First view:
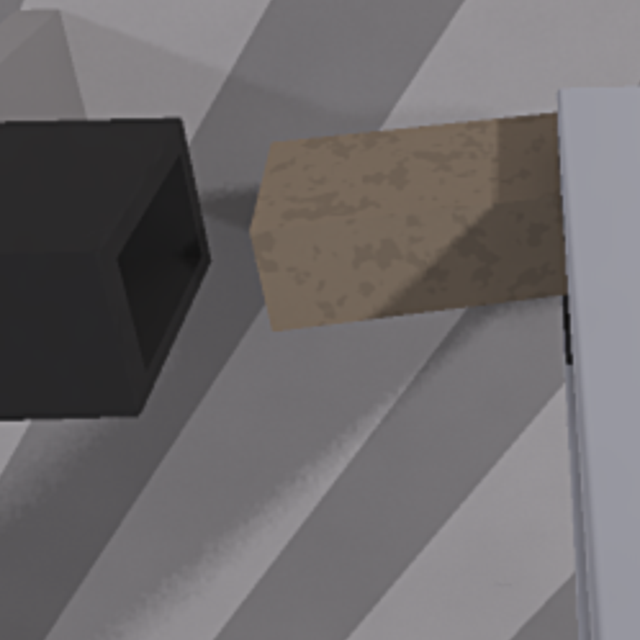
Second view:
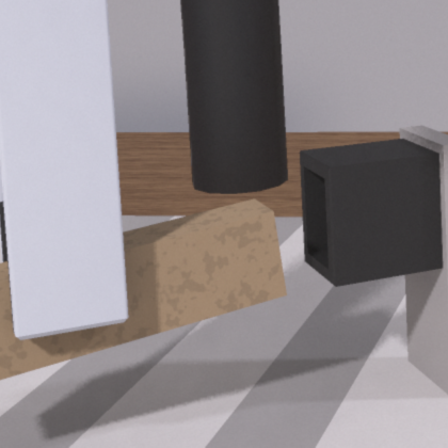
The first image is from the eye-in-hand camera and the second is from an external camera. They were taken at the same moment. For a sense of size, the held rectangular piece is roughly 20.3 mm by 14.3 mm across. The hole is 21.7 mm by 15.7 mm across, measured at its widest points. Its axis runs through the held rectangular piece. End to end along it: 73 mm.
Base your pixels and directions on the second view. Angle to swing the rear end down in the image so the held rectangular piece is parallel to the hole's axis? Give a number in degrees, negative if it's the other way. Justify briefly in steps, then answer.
Tip at (270, 246)
50 mm back along its center line: (49, 306)
If it were straight, that would be at (45, 280)
The difference has a component of 26.2 px down in the image
At about 4.69 px/mm, that's 26.2 / 4.69 = 5.6 mm
Its rear end leans asin(5.6 / 50) = 6° that way, so its tip points up in the image
Answer: -6
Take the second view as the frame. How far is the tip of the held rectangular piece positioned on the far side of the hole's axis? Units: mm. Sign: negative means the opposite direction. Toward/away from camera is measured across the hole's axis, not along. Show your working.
The second view: tip at (270, 246), hole at (315, 216)
The first view: tip at (271, 232), hole at (164, 257)
Let g be the gap along the axis, d the offset away from the second view's camera, and s the offset downward in the second view
s ≈ 5.2 mm
In the second view it looks 11.3 mm out along the axis: 0.95 g + 0.3 d = 11.3
In the first view it looks -2.6 mm across the axis (down is positive): 0.62 d - 0.78 s = -2.6
Solving: g = 11.2 mm, d = 2.3 mm
Answer: 2.3
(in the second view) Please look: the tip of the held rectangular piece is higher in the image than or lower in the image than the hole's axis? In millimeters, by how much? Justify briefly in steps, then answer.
Tip at (270, 246), hole at (315, 216)
Gap along the axis ≈ 11.1 mm
Pushed straight in, it lands at (315, 239)
Its miss has a component of 22.0 px down in the image
Scale that way ≈ 4.23 px/mm
Offset = 22.0 / 4.23 = 5.2 mm
Answer: lower, 5.2 mm
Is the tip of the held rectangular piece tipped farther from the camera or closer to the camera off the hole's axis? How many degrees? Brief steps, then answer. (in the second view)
If it were straight, the held rectangular piece would be seen about 75° from end-on
It's seen about 75° from end-on
Its rear end leans 75 - 75 = 0°
Answer: 0°
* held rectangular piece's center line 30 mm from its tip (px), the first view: (513, 204)
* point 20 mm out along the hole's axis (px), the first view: (335, 252)
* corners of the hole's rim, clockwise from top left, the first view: (180, 152), (202, 256), (146, 373), (116, 258)
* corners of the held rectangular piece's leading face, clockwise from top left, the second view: (254, 198), (273, 211), (287, 295), (267, 279)
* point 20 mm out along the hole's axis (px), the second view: (232, 229)
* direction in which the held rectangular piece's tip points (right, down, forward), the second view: [0.87, -0.19, 0.45]
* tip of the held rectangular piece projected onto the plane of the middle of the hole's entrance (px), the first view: (180, 235)
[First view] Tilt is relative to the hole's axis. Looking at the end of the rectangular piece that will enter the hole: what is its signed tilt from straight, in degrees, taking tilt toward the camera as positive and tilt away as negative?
4°
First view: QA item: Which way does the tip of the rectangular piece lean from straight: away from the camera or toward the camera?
The tip leans 4° toward the camera.
